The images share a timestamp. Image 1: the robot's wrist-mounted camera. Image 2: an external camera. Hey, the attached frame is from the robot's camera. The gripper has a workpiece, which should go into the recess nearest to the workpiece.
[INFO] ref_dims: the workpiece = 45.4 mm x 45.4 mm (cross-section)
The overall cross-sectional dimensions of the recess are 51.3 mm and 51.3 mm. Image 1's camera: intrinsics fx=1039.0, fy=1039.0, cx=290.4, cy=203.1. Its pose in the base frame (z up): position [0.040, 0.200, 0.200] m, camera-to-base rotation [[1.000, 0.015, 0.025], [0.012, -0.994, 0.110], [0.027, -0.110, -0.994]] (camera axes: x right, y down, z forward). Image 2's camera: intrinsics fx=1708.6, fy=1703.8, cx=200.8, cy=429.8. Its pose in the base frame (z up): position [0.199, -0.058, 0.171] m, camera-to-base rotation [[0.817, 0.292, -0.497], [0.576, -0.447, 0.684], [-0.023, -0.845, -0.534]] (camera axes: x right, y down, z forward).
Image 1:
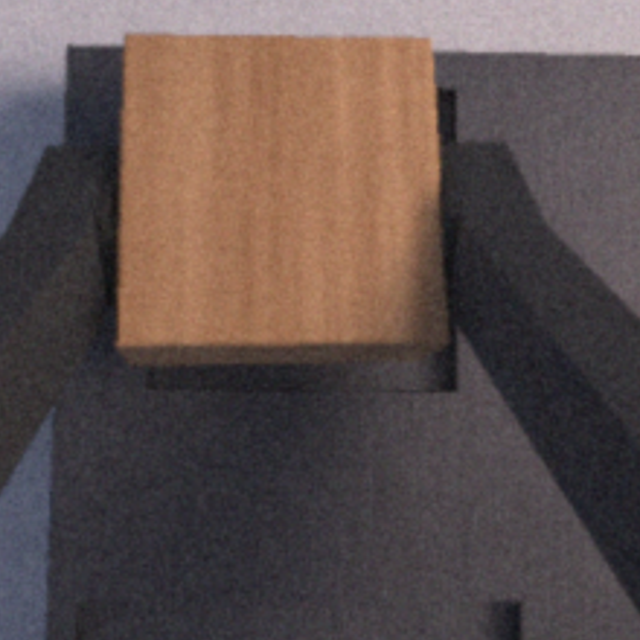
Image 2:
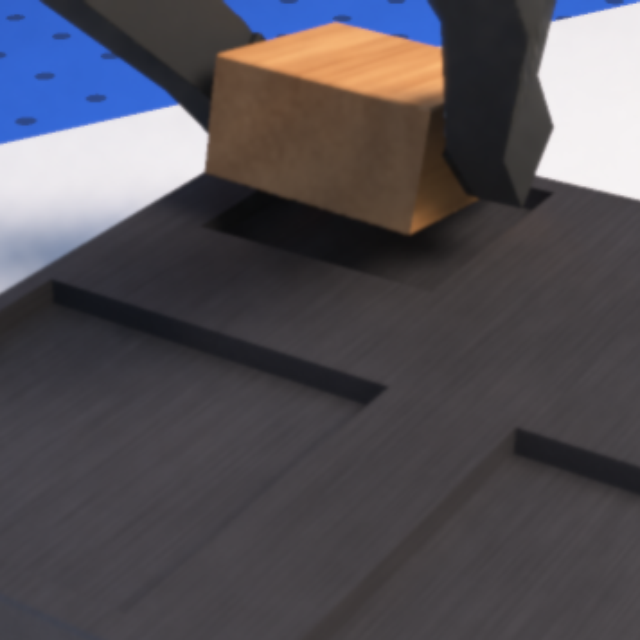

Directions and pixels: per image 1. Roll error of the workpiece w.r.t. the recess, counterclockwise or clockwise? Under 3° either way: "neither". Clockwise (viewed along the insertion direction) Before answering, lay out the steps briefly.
Across its bottom, its midline runs from [135, 224] to [407, 223]
Matched to the recess, that would run from [135, 221] to [407, 226]
So it's rolled about 1° counterclockwise
Answer: neither
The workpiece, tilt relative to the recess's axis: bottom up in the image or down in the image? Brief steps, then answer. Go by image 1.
Bottom at [272, 223]
20 mm back along its center line: [280, 190]
If it were straight, that would be at [274, 211]
The difference has a component of 21.4 px up in the image
At about 6.88 px/mm, that's 21.4 / 6.88 = 3.1 mm
Its top leans asin(3.1 / 20) = 9° that way, so its bottom points down in the image
Answer: down
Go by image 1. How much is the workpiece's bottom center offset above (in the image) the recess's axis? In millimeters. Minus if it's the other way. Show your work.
Bottom at [272, 223], recess at [304, 235]
Gap along the axis ≈ 4.6 mm
Pushed straight in, it lands at [272, 226]
Its miss has a component of 9.4 px up in the image
Scale that way ≈ 5.95 px/mm
Offset = 9.4 / 5.95 = 1.6 mm
Answer: 1.6
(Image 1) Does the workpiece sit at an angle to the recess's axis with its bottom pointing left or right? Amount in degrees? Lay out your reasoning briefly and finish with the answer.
Bottom at [272, 223]
20 mm back along its center line: [280, 190]
If it were straight, that would be at [274, 211]
The difference has a component of 6.1 px right
At about 6.93 px/mm, that's 6.1 / 6.93 = 0.9 mm
Its top leans asin(0.9 / 20) = 3° that way, so its bottom points left
Answer: 3° left
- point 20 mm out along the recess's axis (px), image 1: [309, 225]
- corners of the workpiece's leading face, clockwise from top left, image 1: [137, 95], [401, 97], [414, 359], [132, 362]
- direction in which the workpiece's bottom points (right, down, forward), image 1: [-0.07, 0.26, 0.96]
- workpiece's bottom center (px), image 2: [361, 179]
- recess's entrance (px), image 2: [379, 209]
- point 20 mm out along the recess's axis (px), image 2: [383, 114]
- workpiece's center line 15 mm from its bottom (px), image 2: [372, 106]
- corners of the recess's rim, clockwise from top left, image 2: [199, 226], [336, 140], [554, 192], [431, 292]
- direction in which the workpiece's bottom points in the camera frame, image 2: [-0.10, 0.89, 0.44]
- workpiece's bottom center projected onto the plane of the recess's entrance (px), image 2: [360, 200]
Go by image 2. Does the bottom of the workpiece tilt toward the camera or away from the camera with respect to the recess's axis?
toward
